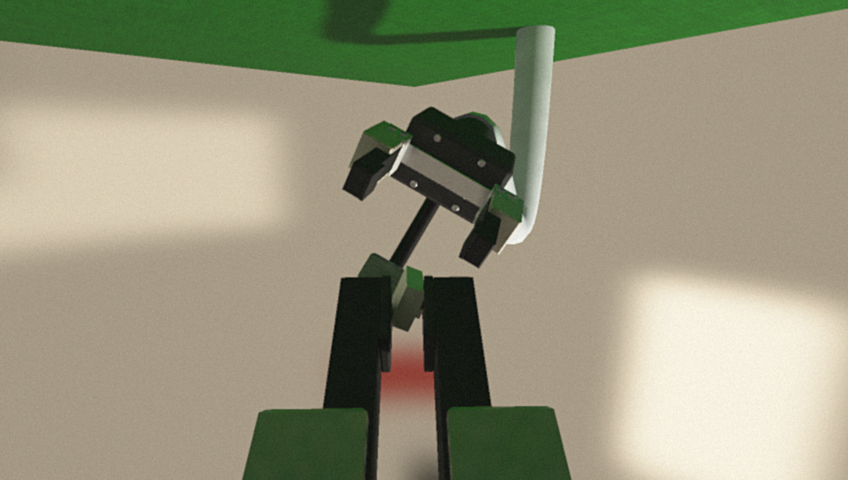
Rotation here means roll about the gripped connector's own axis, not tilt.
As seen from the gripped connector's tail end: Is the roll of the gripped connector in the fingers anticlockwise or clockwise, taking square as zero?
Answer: Clockwise
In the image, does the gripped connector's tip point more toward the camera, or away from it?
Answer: Away
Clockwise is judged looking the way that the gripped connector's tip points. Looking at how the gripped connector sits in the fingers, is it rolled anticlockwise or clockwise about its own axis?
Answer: Clockwise
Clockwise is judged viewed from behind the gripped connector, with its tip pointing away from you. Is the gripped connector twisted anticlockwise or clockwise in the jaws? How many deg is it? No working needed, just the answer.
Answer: 23 degrees clockwise
